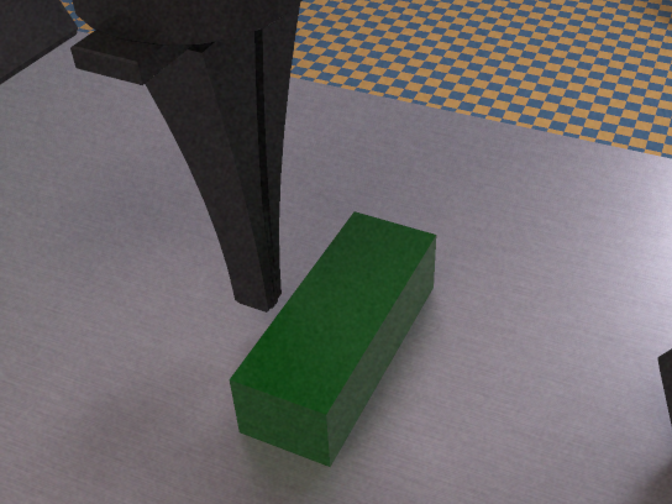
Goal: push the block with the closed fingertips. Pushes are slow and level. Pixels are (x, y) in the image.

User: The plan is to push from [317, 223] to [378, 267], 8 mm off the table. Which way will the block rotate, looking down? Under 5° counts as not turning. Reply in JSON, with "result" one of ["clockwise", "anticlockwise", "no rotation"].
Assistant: {"result": "clockwise"}
